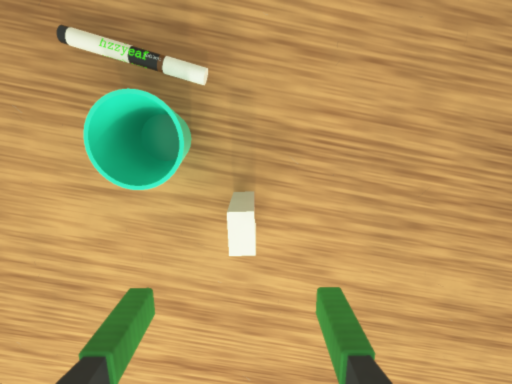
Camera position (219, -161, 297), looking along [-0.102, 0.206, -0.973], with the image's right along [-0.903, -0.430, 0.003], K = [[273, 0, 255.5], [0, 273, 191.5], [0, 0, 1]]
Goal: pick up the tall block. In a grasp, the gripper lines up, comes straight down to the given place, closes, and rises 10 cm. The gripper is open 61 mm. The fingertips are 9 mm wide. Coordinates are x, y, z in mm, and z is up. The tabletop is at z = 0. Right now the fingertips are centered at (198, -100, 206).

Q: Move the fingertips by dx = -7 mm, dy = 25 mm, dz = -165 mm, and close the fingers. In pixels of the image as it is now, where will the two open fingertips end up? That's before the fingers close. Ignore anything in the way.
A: (211, 220) and (273, 220)

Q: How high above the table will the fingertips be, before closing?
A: 41 mm

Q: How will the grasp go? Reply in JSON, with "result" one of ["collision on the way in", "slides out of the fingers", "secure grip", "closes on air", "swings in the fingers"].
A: {"result": "secure grip"}

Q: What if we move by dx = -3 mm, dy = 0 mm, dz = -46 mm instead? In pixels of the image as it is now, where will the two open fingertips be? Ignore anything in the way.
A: (190, 250) and (302, 250)

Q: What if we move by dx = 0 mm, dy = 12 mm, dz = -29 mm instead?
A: (167, 284) and (291, 283)

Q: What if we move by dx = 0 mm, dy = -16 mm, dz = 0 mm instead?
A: (169, 267) and (336, 266)

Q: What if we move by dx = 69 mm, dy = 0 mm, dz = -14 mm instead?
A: (5, 215) and (157, 214)

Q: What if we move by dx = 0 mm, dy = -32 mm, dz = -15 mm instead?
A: (195, 215) and (345, 215)

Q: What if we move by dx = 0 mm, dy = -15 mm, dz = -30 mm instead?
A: (188, 235) and (317, 235)

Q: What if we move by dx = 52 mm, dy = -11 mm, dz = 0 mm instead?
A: (26, 220) and (200, 219)

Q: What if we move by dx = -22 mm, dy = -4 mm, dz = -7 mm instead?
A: (214, 303) and (364, 302)
